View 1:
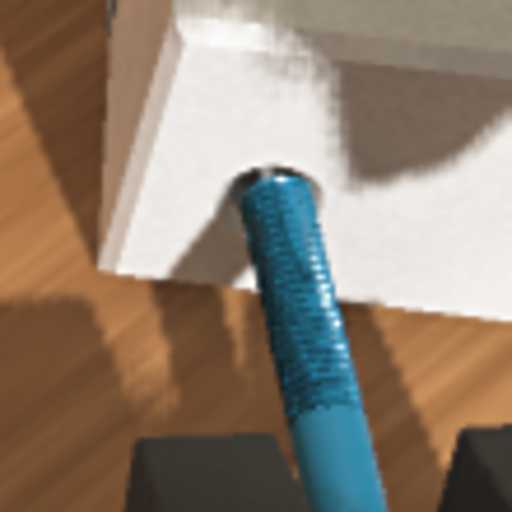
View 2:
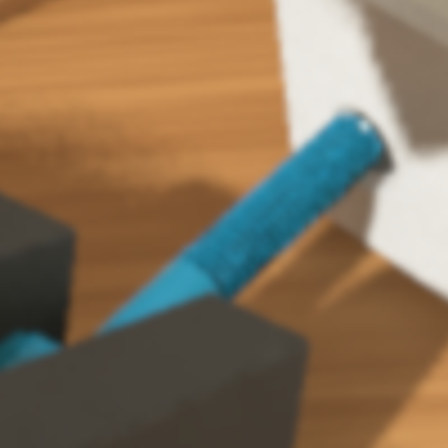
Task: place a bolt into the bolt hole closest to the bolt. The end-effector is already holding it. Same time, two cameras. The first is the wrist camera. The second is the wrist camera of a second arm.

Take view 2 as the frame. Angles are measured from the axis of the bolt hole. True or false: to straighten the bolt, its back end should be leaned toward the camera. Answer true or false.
false
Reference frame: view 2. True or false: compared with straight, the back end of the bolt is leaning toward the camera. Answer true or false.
true
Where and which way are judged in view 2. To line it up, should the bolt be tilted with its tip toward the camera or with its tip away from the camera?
Tilt it 6° with its tip toward the camera.
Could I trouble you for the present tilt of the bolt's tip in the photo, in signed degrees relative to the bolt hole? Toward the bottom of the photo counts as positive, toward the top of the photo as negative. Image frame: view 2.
-10°
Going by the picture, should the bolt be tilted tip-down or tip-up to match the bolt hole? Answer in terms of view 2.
tip-down
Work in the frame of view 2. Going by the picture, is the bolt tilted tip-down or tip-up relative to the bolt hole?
tip-up
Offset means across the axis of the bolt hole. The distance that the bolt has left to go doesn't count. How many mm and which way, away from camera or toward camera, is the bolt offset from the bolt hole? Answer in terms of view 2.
1.0 mm toward the camera.
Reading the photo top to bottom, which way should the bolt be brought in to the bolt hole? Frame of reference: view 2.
Toward the bottom
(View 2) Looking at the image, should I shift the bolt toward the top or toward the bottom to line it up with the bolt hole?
Shift it toward the bottom of the image.
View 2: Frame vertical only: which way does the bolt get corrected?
Toward the bottom
